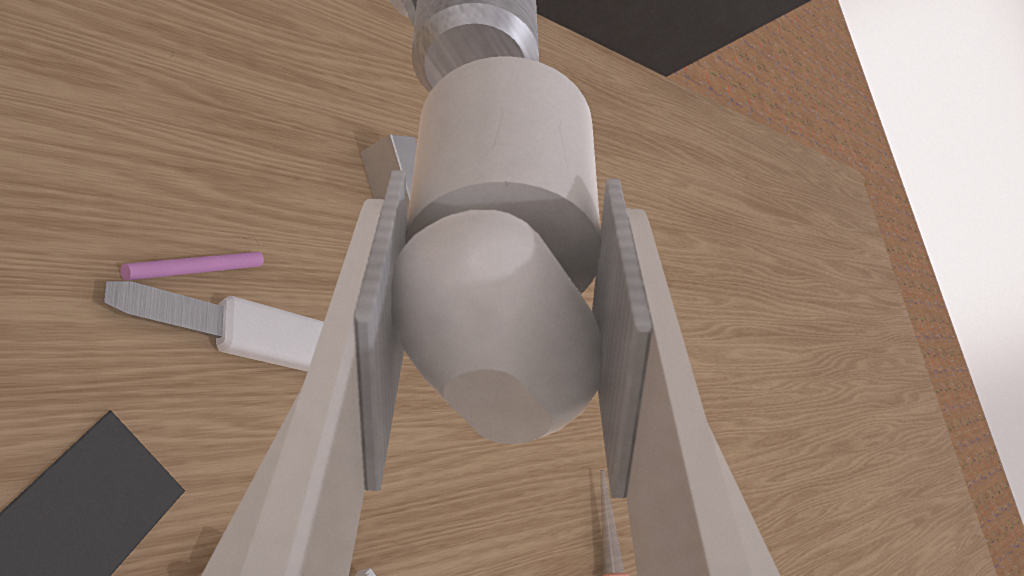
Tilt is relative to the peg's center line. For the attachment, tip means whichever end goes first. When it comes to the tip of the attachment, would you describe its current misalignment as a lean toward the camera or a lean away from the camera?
Away
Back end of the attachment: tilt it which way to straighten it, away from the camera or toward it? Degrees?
Away from the camera, 2°
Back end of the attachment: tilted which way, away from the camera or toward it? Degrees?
Toward the camera, 2°
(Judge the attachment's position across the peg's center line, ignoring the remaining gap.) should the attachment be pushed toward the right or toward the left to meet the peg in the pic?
toward the left
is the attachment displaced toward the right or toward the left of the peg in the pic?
toward the right
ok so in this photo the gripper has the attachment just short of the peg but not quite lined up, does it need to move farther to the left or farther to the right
farther to the left
